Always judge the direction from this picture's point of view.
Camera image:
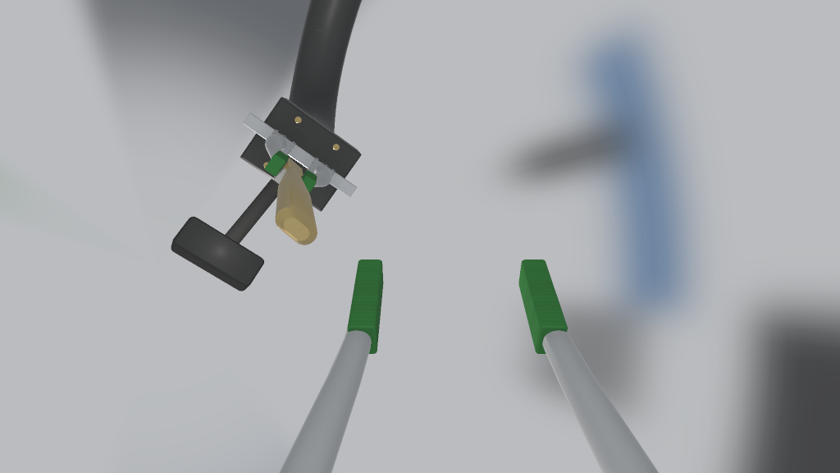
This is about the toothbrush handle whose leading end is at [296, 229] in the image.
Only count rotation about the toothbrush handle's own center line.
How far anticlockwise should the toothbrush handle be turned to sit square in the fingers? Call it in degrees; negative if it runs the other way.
8
